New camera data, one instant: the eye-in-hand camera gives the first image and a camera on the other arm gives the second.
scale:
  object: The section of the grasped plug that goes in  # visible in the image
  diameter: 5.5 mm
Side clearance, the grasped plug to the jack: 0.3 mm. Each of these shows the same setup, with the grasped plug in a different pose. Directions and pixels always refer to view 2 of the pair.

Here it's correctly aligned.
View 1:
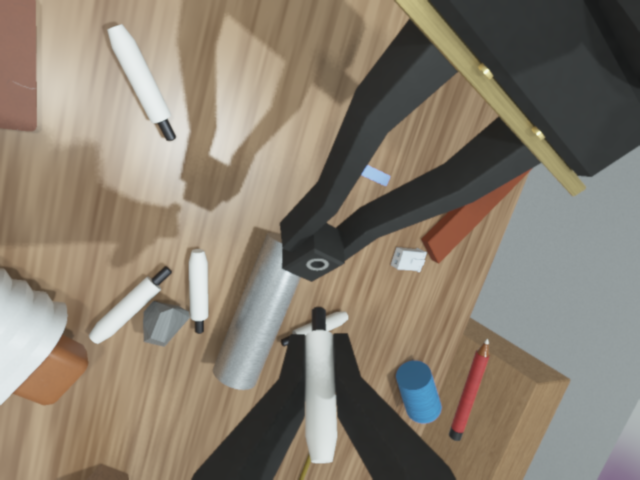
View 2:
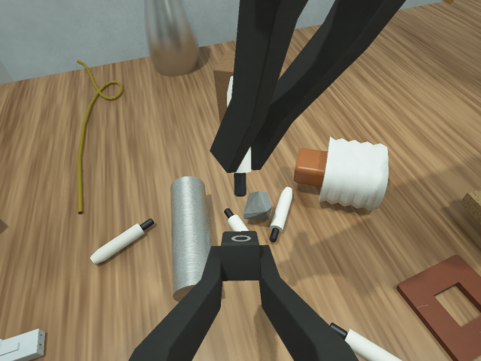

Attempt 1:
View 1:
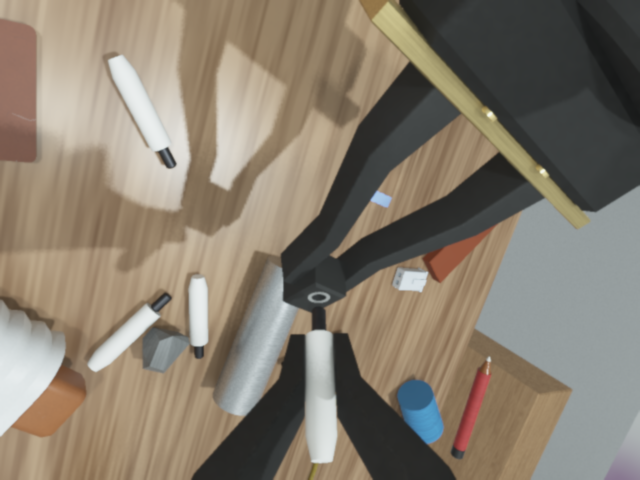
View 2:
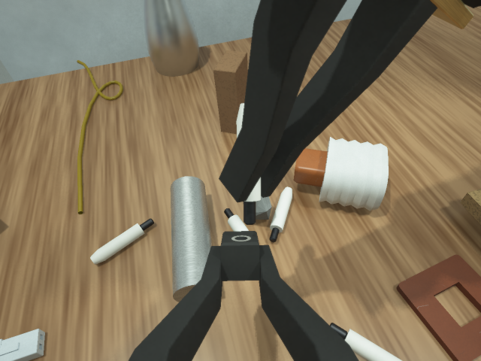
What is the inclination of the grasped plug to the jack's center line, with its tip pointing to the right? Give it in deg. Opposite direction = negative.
0.0
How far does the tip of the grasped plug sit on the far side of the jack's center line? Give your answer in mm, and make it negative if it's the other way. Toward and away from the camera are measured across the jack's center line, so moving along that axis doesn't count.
-4
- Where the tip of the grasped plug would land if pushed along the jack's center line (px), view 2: (250,240)

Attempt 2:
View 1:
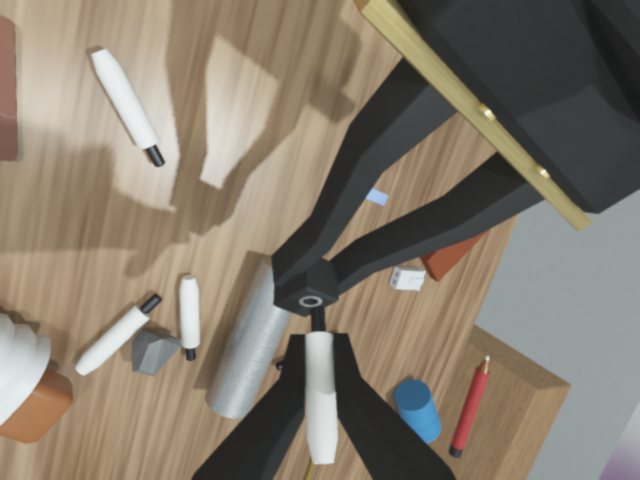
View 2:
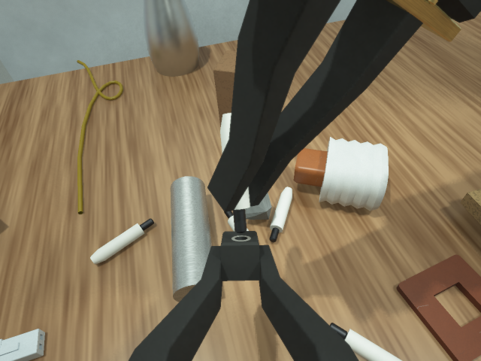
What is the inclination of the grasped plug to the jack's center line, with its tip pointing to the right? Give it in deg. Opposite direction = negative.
+4.1
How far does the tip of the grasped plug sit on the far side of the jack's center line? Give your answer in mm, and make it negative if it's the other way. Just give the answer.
-4
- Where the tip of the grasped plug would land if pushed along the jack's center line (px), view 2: (241,241)

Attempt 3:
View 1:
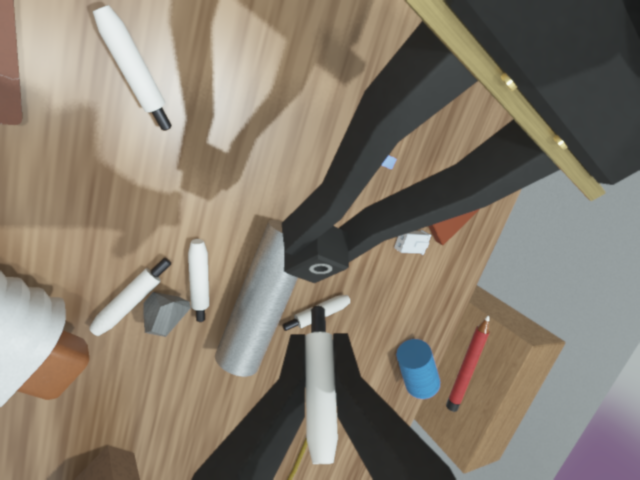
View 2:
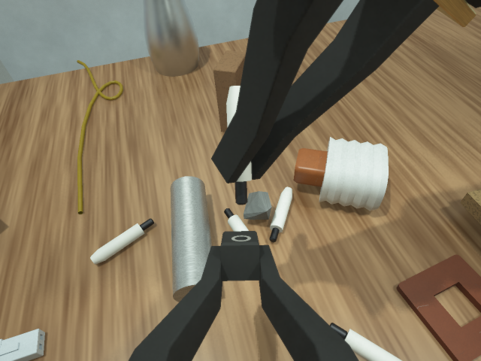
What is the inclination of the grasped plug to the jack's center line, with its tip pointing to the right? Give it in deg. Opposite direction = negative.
+1.1
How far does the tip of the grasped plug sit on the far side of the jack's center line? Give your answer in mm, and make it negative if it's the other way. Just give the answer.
+1
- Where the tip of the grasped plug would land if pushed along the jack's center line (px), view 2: (242,237)
